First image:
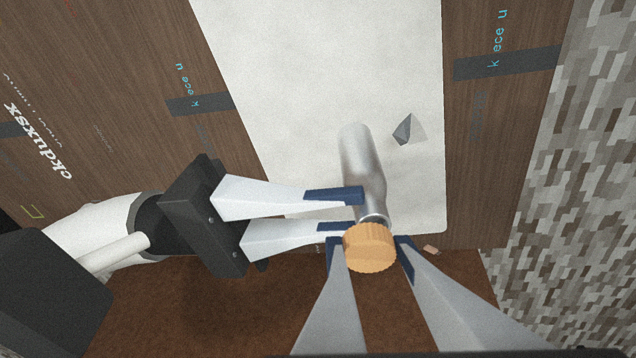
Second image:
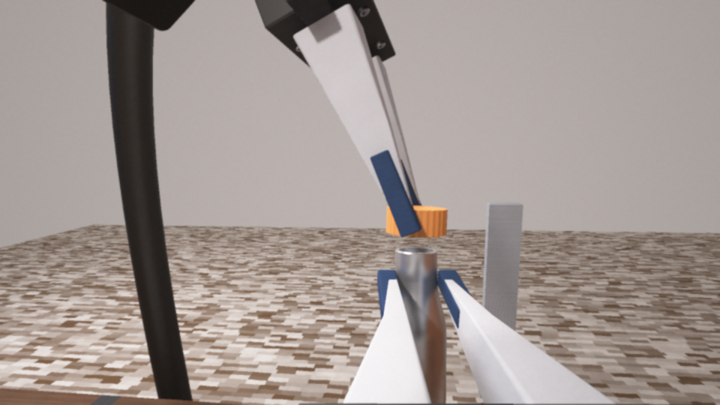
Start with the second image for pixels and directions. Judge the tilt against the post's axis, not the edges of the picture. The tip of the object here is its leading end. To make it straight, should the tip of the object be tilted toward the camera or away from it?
The tip should be tilted 2° toward the camera.
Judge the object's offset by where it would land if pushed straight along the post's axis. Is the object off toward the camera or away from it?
toward
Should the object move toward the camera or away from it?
away
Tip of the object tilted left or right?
Left
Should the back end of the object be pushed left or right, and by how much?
Left, 2°
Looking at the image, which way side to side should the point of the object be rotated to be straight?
Right
